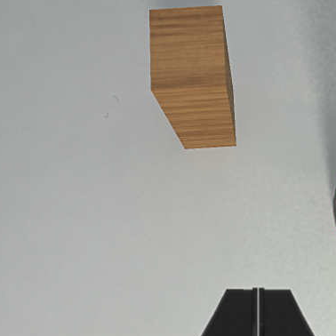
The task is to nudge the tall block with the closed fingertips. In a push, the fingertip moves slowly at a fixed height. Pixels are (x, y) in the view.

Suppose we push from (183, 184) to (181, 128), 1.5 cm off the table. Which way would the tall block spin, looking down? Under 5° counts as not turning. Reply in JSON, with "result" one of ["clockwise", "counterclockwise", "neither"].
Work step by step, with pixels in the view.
In the view, it goes mostly up.
The center of mass is at (200, 89). Projected to the push's height, it's at (206, 110).
The push's line passes left of the center of mass.
Pushing up, left of the center of mass, turns it clockwise.
Answer: {"result": "clockwise"}
